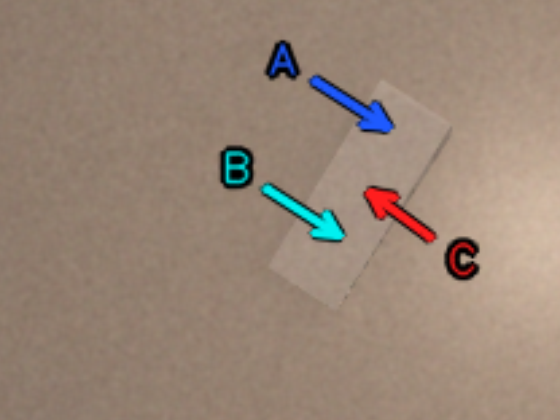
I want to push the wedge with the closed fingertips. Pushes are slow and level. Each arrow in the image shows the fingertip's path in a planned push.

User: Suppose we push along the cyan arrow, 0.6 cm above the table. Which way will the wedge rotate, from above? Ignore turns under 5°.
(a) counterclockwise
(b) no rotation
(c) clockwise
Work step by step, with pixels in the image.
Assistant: The push goes from [266, 188] to [338, 235].
In the image, it goes mostly right.
The center of mass is at [375, 174].
The push's line passes below the center of mass.
Pushing right, below the center of mass, turns it counterclockwise.
Answer: a
